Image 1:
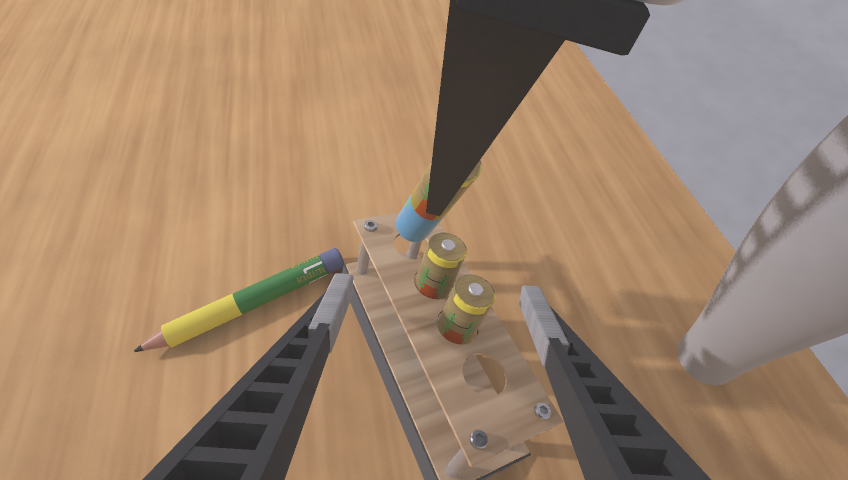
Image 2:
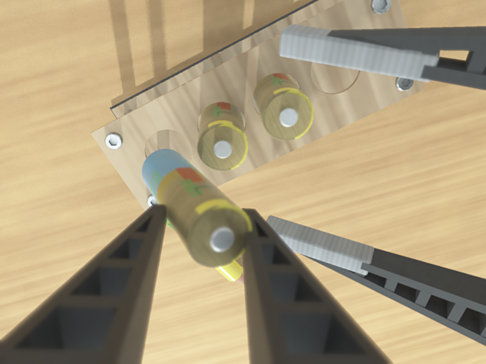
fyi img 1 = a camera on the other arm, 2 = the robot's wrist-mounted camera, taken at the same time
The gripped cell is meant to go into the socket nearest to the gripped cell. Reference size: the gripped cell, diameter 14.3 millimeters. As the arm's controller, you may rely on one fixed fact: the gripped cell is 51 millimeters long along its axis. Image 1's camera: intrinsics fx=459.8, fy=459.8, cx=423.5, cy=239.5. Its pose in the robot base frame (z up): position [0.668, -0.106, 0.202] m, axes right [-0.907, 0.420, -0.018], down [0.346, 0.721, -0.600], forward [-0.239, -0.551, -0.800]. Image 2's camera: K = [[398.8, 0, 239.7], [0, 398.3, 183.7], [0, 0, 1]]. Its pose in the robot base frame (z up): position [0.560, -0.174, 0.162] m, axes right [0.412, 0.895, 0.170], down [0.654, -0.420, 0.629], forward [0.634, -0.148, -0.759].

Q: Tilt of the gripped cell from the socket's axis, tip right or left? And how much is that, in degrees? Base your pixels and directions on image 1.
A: Left, 9 degrees
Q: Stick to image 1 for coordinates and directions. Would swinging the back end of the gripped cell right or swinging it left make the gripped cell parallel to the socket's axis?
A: Left
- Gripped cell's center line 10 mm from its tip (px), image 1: (420, 215)
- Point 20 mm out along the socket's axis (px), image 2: (161, 176)
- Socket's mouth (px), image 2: (168, 152)
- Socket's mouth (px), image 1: (412, 244)
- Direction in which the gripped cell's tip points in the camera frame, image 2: [-0.39, -0.30, 0.87]
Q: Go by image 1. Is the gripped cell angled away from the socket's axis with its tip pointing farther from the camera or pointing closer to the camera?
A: Farther
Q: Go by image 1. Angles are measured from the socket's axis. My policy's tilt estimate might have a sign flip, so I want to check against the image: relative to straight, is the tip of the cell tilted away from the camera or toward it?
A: The tip is tilted away from the camera.
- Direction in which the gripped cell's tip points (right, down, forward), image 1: [-0.30, 0.36, 0.88]
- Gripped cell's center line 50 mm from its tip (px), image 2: (220, 237)
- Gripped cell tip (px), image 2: (164, 170)
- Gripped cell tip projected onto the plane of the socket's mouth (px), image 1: (407, 243)
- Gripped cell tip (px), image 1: (413, 225)
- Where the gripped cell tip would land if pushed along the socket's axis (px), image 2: (168, 157)
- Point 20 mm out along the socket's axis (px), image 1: (423, 210)
